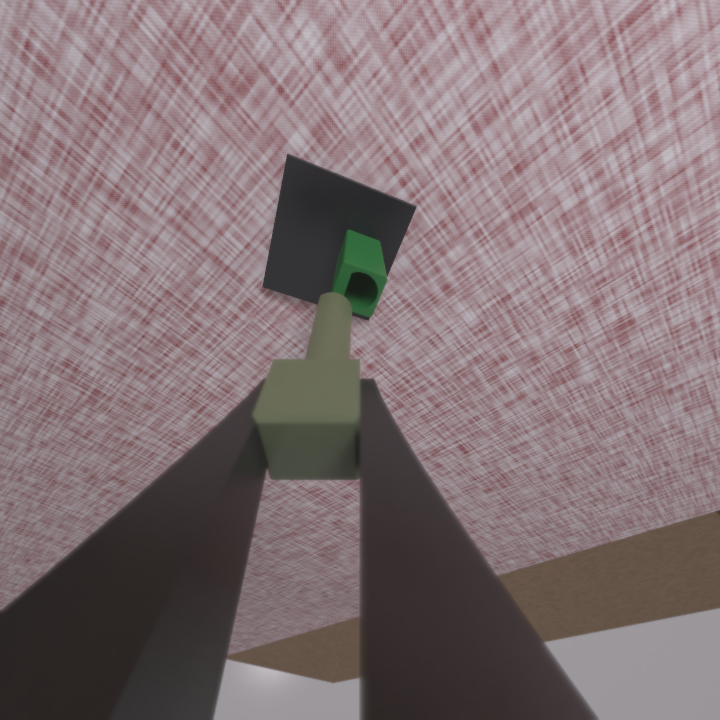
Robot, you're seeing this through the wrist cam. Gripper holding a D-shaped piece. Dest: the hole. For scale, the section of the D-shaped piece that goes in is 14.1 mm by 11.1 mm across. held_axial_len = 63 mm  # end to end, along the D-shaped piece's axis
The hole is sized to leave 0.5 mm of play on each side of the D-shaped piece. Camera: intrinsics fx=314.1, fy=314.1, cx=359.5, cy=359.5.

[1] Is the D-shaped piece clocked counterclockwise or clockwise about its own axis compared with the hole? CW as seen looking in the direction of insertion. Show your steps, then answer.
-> Across its tip, its midline runs from (319, 309) to (346, 309)
Matched to the hole, that would run from (319, 305) to (345, 313)
So it's rolled about 20° counterclockwise
Answer: counterclockwise
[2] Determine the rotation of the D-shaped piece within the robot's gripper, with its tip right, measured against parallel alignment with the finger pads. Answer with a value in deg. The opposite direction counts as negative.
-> 0
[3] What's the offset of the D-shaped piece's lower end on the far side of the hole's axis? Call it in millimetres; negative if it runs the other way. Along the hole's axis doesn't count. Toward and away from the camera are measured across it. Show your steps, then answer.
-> Tip at (332, 309), hole at (357, 291)
Gap along the axis ≈ 8.4 mm
Pushed straight in, it lands at (334, 299)
Its miss has a component of 10.4 px away from the camera
Scale that way ≈ 2.44 px/mm
Offset = 10.4 / 2.44 = 4.3 mm
Answer: 4.3
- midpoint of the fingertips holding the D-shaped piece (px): (320, 385)
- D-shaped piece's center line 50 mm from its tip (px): (317, 407)
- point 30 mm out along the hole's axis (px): (357, 332)
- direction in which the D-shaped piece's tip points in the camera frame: [0.00, -0.59, 0.81]
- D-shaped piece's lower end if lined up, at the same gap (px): (357, 301)
